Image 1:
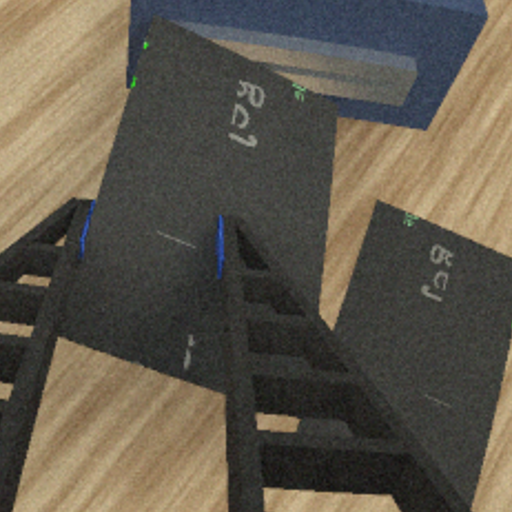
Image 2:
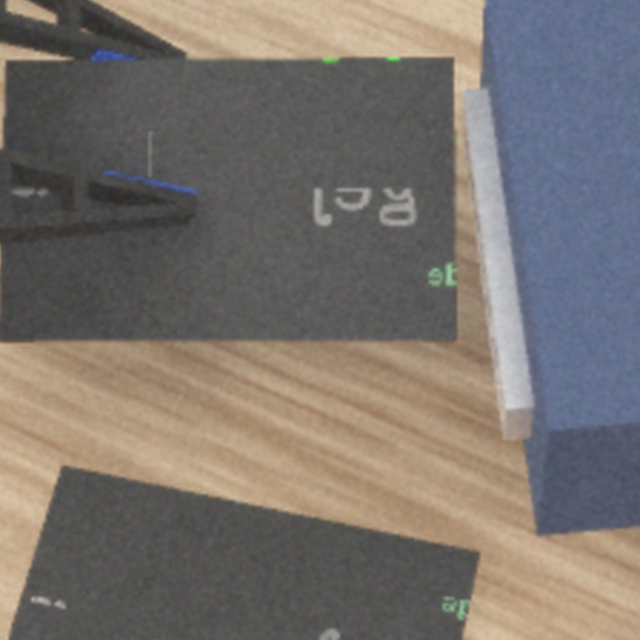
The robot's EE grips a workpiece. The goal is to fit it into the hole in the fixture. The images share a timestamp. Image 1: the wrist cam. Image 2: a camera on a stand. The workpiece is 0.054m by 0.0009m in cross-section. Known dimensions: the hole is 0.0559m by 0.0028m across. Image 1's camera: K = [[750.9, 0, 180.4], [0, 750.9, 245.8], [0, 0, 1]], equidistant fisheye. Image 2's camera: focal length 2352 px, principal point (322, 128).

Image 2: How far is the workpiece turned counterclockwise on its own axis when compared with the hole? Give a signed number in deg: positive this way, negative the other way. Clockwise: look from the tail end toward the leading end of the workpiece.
-20

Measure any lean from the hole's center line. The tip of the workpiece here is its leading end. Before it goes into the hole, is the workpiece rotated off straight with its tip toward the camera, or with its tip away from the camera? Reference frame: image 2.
It's rotated with its tip toward the camera.

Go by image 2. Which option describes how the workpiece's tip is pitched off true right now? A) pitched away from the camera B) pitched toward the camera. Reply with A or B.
B

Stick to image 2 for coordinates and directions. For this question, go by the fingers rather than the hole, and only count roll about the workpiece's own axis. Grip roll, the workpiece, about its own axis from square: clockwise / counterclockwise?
Clockwise

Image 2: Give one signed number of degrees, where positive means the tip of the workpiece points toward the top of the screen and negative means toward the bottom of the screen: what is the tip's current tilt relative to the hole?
-5
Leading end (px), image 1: (249, 60)
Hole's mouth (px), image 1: (288, 69)
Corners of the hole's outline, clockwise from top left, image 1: (183, 51), (391, 82), (387, 89), (182, 58)
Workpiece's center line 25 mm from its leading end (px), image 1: (235, 135)
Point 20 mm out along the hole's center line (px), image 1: (288, 128)
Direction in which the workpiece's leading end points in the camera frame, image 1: [0.19, -0.85, 0.49]
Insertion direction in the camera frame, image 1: [0.09, -0.86, 0.50]
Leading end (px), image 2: (455, 197)
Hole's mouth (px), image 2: (482, 260)
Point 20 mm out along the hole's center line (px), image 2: (376, 270)
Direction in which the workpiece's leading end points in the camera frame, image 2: [1.00, -0.01, -0.04]
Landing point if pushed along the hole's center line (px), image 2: (475, 195)
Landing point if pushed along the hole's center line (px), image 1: (250, 49)

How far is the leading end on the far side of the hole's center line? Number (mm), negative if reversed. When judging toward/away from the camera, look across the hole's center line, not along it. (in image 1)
-7
